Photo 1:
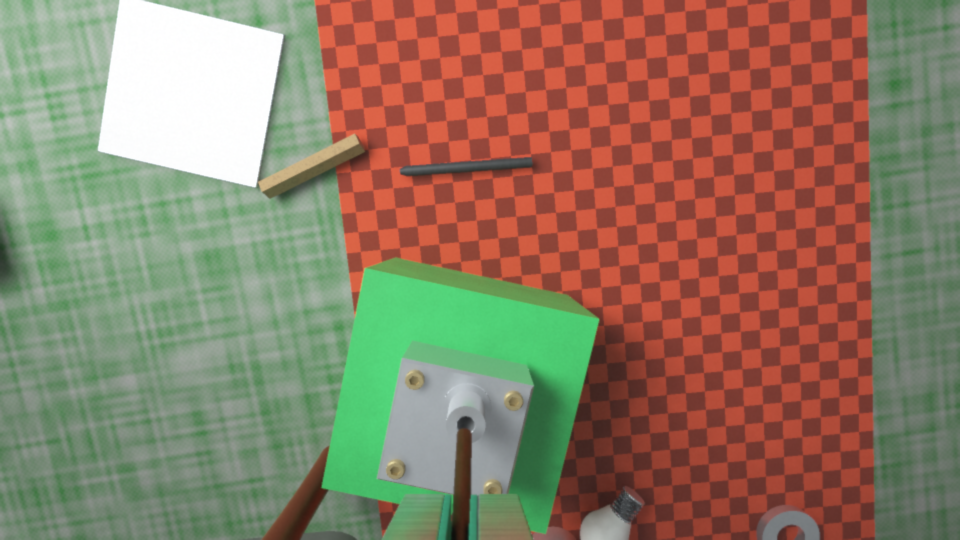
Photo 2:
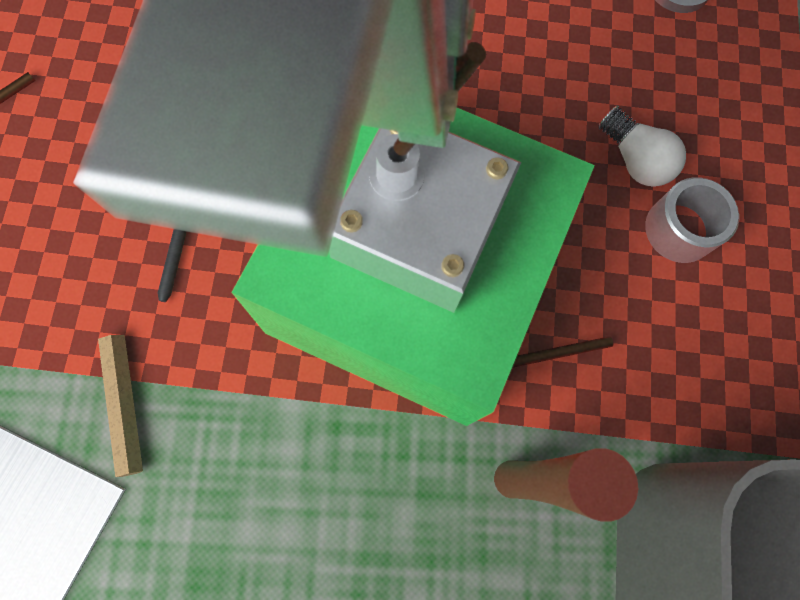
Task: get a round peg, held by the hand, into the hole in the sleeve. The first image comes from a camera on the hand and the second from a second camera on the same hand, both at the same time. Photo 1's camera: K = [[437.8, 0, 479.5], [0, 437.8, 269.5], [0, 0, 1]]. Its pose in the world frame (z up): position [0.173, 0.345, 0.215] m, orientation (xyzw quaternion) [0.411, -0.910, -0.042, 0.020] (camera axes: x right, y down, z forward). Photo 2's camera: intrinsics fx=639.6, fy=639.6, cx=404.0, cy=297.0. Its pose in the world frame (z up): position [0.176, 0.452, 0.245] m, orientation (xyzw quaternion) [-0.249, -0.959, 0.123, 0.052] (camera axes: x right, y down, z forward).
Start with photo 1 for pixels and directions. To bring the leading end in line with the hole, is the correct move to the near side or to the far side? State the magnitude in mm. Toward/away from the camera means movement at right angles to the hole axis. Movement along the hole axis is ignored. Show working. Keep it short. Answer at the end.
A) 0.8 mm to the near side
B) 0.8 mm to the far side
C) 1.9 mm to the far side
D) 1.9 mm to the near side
Photo 1: leading end at (464, 434), hole at (465, 425)
Photo 2: leading end at (401, 147), hole at (398, 153)
Let g be the gap along the axis, d the offset away from photo 1's camera, and s the offset to the right in photo 1
s ≈ -0.2 mm
In photo 1 it looks 2.4 mm out along the axis: 0.42 g + 0.91 d = 2.4
In photo 2 it looks 1.5 mm out along the axis: 0.47 g - 0.2 d + 0.86 s = 1.5
Solving: g = 3.9 mm, d = 0.8 mm
Final answer: A
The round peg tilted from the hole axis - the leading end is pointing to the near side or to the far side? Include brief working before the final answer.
Leading end at (464, 434)
20 mm back along its center line: (462, 496)
If it were straight, that would be at (461, 474)
The difference has a component of 23.9 px to the far side
At about 4.08 px/mm, that's 23.9 / 4.08 = 5.9 mm
Its rear end leans asin(5.9 / 20) = 17° that way, so its leading end points to the near side
Final answer: Near side
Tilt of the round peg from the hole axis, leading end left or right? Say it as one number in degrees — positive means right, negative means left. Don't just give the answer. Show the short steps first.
Leading end at (464, 434)
20 mm back along its center line: (462, 496)
If it were straight, that would be at (461, 474)
The difference has a component of 2.3 px right
At about 4.29 px/mm, that's 2.3 / 4.29 = 0.5 mm
Its rear end leans asin(0.5 / 20) = 1° that way, so its leading end points left
Final answer: -1
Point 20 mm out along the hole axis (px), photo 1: (463, 462)
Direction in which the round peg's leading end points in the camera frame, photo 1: [-0.01, -0.38, 0.92]
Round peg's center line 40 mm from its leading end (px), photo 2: (467, 63)
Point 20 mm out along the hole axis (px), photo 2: (400, 111)
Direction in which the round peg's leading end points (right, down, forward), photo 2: [-0.33, 0.19, 0.93]
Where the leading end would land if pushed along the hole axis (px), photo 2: (400, 154)
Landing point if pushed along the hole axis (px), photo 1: (464, 428)
